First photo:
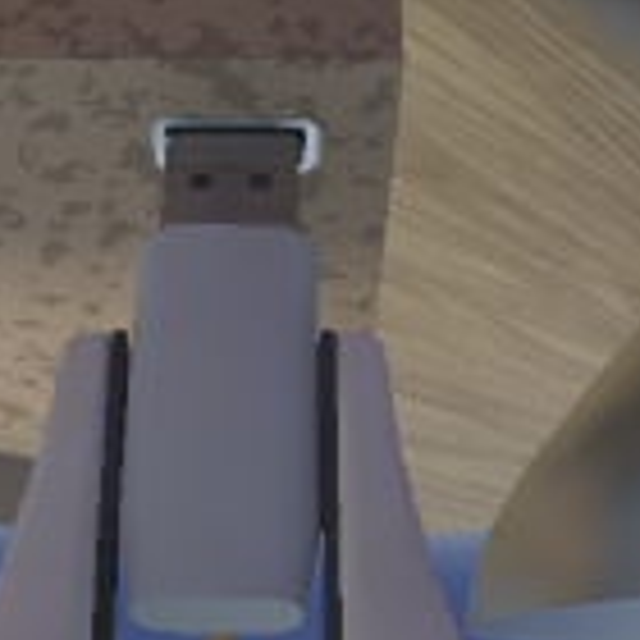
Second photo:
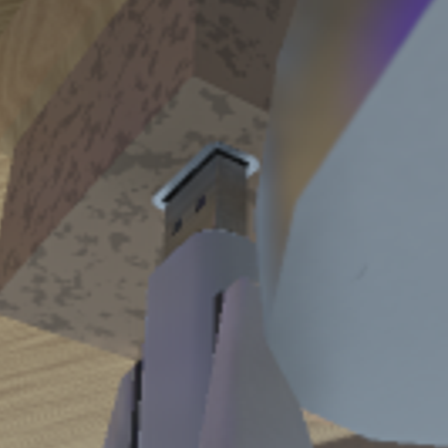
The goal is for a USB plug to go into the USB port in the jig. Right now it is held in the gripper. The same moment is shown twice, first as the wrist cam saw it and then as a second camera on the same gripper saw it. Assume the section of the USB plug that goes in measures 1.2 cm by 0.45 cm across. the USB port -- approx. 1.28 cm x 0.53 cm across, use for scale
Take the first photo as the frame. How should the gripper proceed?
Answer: It's lined up and straight, so guide it straight in.

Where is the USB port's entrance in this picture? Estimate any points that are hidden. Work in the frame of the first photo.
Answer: (235, 144)

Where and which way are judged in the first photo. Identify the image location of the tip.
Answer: (232, 148)

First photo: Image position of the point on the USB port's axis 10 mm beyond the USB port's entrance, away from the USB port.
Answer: (231, 231)

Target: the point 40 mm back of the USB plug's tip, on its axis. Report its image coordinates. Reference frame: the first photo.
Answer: (218, 553)

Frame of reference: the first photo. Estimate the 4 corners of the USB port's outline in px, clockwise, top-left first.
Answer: (164, 125), (305, 126), (304, 164), (168, 162)

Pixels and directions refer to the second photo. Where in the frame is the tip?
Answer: (205, 185)

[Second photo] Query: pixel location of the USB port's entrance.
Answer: (204, 182)

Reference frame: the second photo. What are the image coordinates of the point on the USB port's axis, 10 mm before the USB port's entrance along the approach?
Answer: (202, 247)

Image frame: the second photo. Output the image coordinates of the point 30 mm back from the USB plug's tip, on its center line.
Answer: (199, 401)

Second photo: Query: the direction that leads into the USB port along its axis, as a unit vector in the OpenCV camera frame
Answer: [0.01, -0.85, 0.53]

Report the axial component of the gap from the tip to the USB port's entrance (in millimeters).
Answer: 0.2 mm

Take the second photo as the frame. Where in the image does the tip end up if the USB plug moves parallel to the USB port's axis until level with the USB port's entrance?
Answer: (205, 184)

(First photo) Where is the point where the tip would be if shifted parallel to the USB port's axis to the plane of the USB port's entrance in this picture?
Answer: (233, 146)

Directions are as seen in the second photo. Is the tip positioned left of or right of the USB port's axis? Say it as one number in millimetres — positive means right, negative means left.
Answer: +0.1

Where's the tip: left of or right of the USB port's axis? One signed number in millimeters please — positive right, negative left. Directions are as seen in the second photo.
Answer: +0.1
